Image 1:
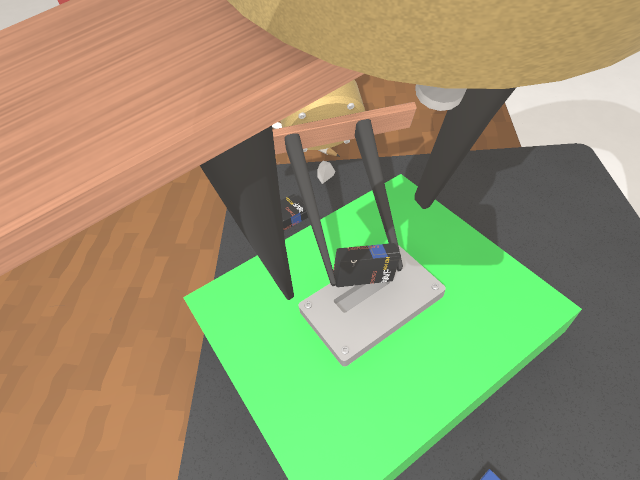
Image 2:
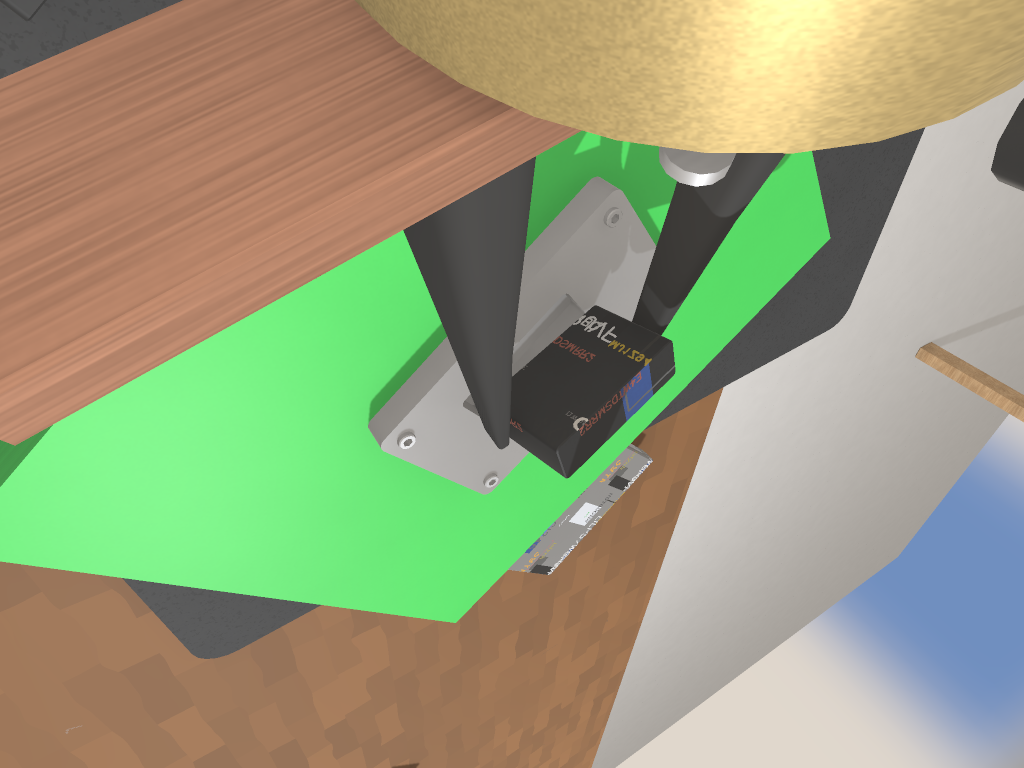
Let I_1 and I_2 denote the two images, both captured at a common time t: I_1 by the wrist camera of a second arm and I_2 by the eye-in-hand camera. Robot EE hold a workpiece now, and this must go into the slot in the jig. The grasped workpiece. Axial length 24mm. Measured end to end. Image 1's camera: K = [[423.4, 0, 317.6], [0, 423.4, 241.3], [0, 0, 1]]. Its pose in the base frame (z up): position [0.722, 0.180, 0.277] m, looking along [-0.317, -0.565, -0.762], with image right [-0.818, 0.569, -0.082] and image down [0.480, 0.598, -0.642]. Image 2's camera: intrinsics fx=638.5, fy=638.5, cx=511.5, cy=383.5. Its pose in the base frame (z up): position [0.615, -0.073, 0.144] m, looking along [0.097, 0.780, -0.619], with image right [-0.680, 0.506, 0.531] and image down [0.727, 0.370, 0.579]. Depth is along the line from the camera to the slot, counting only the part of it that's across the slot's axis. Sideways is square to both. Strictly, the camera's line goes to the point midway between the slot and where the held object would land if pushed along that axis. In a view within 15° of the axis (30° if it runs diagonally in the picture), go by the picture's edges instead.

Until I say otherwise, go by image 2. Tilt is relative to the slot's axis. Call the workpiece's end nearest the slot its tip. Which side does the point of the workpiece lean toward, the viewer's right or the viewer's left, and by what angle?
The viewer's left, 11°
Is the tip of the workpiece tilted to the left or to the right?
The tip is tilted to the left.
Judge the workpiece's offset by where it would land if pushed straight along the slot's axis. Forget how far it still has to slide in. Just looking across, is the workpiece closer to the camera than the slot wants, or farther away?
closer
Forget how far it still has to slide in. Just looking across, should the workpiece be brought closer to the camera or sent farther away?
farther away
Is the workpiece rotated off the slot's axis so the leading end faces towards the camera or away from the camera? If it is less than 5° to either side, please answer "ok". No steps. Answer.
ok
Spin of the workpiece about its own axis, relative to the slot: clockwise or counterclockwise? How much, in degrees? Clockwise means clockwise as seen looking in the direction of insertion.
clockwise, 23°
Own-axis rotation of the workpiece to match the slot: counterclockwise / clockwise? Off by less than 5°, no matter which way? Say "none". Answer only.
counterclockwise
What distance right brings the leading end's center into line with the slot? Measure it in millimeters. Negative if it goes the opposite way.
-2.9
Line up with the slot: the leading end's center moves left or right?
left
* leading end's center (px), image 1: (362, 277)
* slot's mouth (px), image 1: (362, 291)
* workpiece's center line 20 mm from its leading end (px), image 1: (367, 256)
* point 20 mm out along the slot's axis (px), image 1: (362, 273)
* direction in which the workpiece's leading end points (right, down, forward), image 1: [-0.08, 0.72, 0.69]
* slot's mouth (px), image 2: (524, 358)
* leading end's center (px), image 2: (547, 365)
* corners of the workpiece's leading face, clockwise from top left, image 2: (484, 399), (596, 302), (603, 336), (497, 430)
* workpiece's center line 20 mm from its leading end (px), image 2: (607, 401)
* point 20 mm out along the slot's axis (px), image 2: (569, 404)
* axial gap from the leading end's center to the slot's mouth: 9.5 mm
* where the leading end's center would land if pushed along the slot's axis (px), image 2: (526, 345)
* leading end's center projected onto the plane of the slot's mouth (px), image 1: (362, 285)
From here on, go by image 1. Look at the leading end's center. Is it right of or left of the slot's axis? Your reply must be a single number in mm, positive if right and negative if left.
0.5
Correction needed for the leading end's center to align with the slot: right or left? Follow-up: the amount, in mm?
left, 0.5 mm
